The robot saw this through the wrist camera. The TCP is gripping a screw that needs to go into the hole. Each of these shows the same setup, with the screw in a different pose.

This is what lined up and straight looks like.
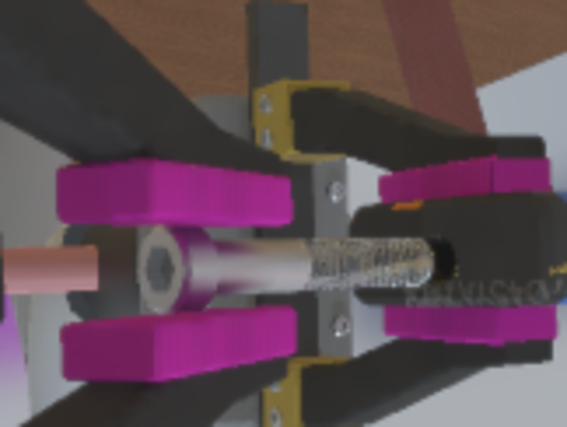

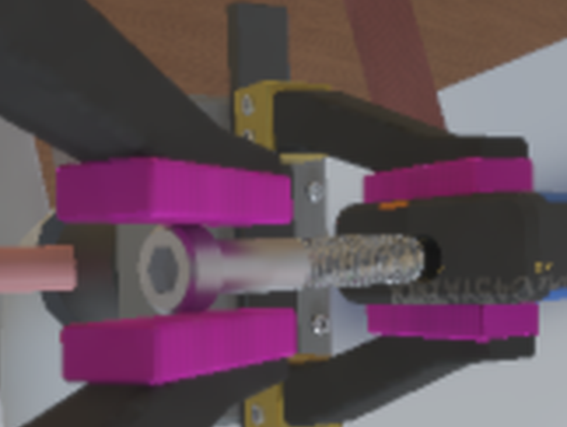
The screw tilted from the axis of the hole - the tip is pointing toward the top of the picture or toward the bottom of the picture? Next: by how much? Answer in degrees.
Up, 1°

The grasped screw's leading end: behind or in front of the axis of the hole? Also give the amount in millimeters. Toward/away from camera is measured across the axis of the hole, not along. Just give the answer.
In front, 2.0 mm

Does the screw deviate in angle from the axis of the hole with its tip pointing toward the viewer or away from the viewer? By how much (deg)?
Away, 1°

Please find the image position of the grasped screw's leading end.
[406, 258]

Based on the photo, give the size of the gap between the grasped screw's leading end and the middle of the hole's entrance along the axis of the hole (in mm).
6.5 mm

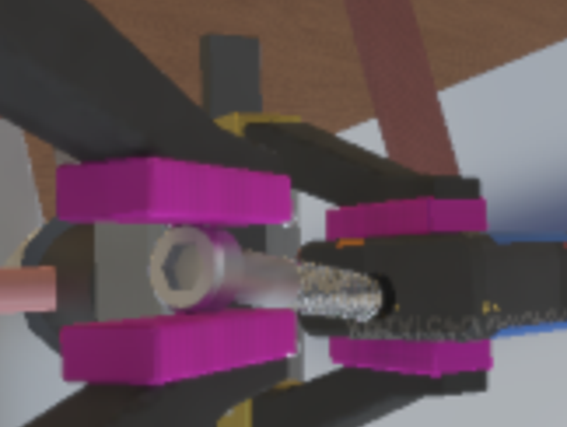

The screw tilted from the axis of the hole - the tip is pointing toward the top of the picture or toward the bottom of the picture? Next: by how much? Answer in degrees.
Down, 6°

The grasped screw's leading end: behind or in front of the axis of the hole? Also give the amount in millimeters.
In front, 2.7 mm

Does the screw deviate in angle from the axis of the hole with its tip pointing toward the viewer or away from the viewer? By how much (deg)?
Away, 16°

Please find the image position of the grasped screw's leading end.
[362, 297]

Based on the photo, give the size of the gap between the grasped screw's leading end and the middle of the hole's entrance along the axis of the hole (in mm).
6.8 mm

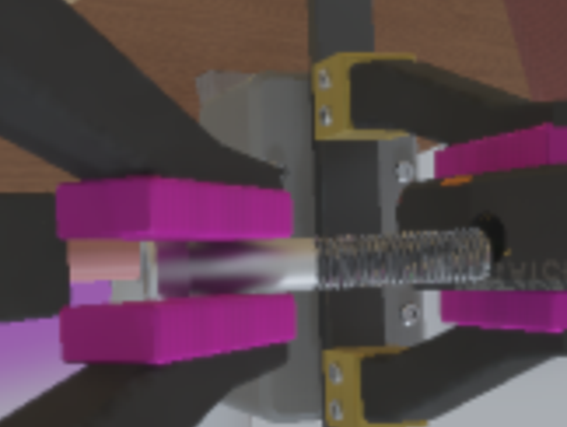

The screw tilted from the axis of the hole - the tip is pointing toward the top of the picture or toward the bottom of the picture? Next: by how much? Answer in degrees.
Up, 1°

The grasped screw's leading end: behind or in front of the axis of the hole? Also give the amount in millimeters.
In front, 0.2 mm

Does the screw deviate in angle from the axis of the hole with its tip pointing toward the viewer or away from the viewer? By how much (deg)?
Toward, 20°

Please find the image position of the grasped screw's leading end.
[481, 254]

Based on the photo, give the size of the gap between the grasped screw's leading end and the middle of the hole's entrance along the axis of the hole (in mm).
1.4 mm

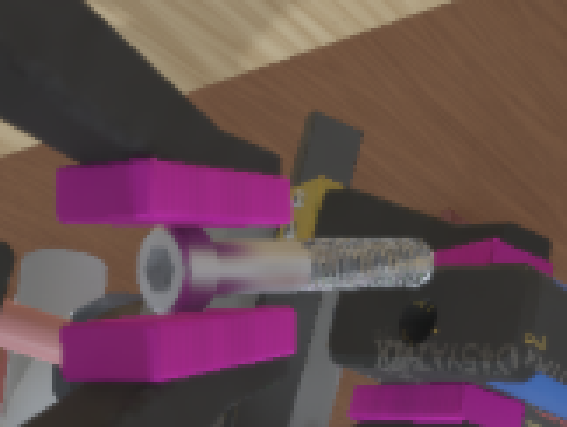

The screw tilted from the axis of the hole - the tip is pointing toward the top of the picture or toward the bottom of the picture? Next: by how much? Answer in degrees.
Up, 20°

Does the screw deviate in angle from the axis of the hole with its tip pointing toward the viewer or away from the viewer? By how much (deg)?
Away, 9°

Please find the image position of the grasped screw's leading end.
[417, 261]

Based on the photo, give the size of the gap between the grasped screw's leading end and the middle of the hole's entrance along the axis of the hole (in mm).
4.5 mm

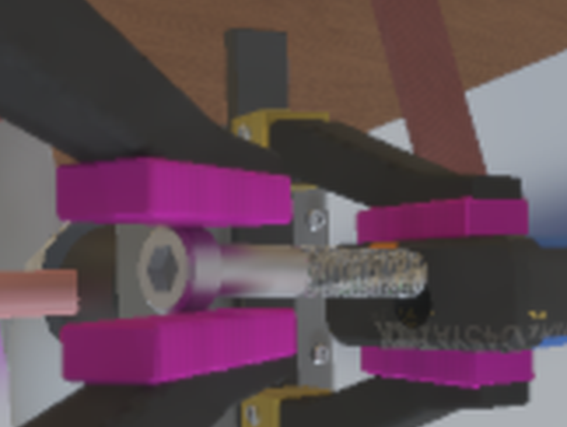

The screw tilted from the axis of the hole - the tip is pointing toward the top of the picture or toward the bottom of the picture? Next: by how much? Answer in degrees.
Down, 2°

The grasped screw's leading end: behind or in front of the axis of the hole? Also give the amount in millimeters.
In front, 0.5 mm

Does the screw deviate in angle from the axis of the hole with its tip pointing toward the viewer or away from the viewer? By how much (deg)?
Away, 2°

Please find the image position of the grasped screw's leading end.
[409, 274]

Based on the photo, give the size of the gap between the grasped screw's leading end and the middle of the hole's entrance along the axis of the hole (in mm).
0.7 mm

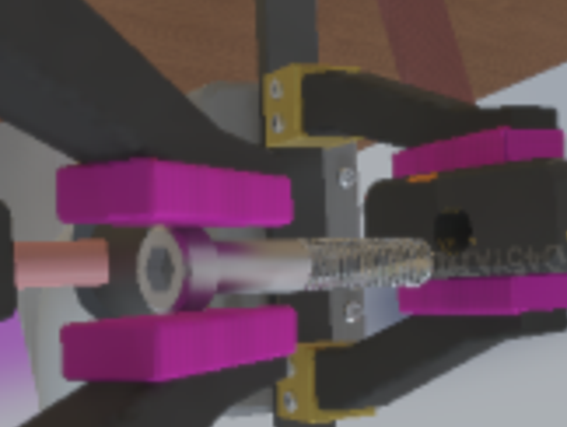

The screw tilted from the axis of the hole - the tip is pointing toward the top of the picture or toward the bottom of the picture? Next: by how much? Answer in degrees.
0°

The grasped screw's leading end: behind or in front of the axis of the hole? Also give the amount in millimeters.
Behind, 1.3 mm

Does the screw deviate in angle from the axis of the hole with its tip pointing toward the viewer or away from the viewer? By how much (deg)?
0°

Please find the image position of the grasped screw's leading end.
[417, 261]

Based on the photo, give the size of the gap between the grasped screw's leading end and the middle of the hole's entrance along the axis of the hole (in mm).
7.6 mm
